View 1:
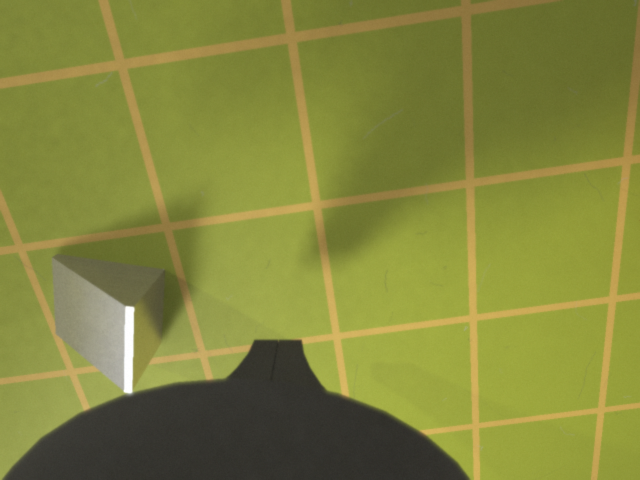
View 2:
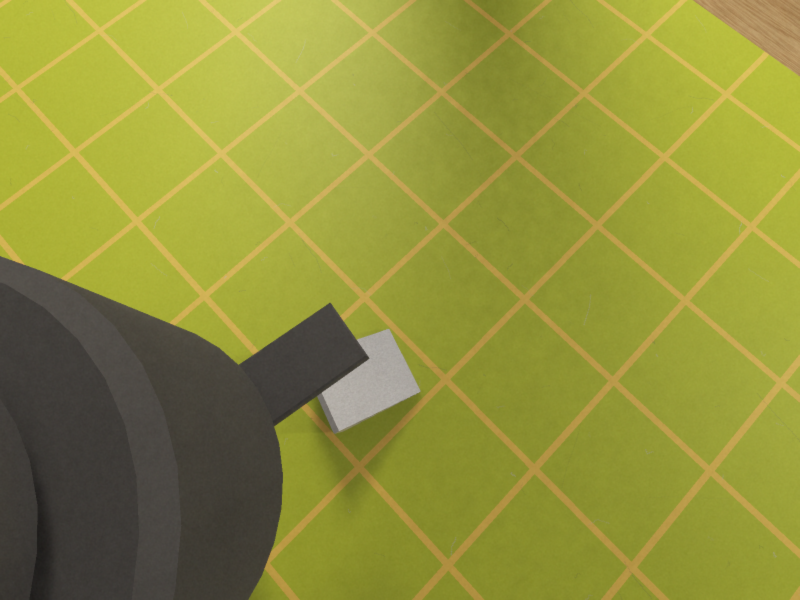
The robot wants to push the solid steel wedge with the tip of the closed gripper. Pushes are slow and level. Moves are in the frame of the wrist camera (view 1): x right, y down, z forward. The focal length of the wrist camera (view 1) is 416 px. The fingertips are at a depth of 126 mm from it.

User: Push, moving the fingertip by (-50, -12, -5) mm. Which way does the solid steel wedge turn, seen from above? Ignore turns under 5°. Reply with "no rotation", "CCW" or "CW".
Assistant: CCW

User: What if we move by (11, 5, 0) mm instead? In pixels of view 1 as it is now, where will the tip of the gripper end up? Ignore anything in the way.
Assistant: (316, 362)
